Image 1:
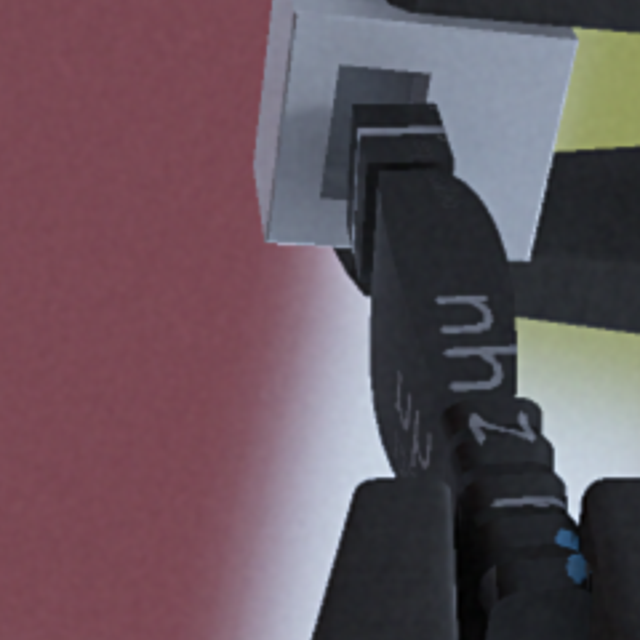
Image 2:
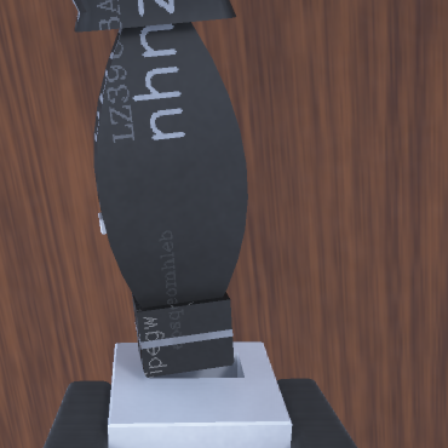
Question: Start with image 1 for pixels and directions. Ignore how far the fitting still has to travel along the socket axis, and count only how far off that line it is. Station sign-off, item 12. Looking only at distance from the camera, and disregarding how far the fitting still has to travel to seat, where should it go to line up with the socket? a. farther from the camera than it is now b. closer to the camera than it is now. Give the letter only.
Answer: b

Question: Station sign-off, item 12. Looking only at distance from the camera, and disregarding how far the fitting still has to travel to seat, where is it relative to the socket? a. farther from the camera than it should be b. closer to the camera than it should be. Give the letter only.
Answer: a

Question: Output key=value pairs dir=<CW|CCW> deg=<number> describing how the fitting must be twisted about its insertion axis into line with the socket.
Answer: dir=CW deg=6

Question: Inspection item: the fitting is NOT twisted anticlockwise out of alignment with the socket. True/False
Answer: False

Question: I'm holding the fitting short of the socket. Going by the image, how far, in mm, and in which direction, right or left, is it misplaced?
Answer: 0.7 mm, right

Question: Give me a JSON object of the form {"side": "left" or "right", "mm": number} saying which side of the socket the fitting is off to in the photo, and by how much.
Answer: {"side": "right", "mm": 0.7}

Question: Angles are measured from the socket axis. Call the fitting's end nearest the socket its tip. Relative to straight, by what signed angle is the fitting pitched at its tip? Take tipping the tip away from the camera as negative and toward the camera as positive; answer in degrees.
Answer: +6°
